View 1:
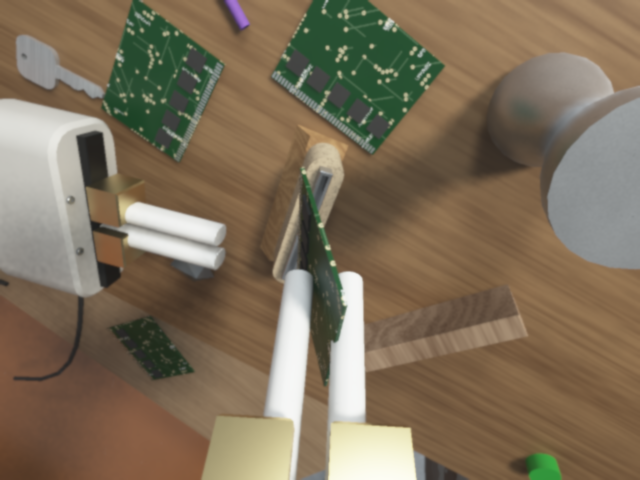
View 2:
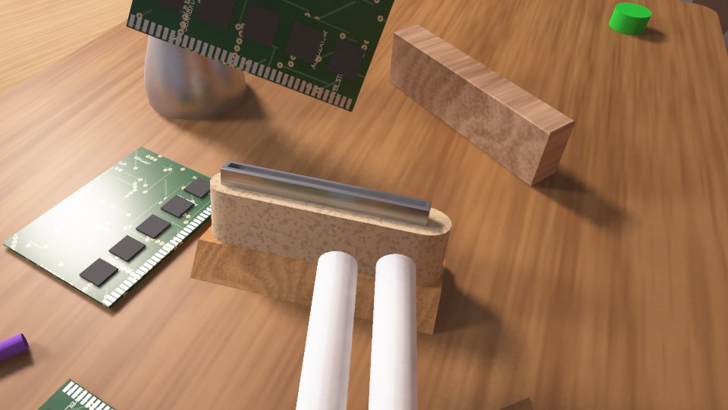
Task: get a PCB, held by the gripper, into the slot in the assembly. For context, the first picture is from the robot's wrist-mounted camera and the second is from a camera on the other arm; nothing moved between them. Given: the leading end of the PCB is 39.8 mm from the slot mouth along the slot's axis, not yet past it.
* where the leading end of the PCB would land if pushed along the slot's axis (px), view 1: x=299, y=188
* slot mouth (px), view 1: x=304, y=232
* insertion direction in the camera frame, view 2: [-0.11, 0.86, 0.49]

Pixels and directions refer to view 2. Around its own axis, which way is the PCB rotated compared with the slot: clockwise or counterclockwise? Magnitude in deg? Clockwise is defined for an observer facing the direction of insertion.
counterclockwise, 17.2 deg
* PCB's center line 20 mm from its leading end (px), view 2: x=264, y=8
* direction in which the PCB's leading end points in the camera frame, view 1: [-0.24, -0.77, 0.59]
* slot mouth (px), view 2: x=324, y=184
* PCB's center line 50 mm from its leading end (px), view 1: x=327, y=331
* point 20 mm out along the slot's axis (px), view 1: x=305, y=253
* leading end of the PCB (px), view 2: x=244, y=71
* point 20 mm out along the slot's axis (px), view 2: x=329, y=132
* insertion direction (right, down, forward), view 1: [-0.05, -0.58, 0.81]
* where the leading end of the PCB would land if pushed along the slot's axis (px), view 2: x=245, y=182
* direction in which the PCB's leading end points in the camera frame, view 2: [-0.36, 0.90, 0.26]
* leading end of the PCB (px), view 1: x=299, y=229

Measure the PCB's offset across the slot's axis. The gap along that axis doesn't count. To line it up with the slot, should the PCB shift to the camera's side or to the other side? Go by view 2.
the other side

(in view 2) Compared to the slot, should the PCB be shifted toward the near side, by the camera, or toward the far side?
Toward the far side, 2.1 mm.

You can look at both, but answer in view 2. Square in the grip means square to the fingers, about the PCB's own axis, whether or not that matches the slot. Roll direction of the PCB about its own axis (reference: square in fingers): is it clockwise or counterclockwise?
clockwise

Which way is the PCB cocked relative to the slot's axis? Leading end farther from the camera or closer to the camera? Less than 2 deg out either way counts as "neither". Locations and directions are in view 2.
closer

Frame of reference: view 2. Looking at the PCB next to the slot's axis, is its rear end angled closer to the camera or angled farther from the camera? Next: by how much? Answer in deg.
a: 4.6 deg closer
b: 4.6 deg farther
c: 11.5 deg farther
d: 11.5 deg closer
c
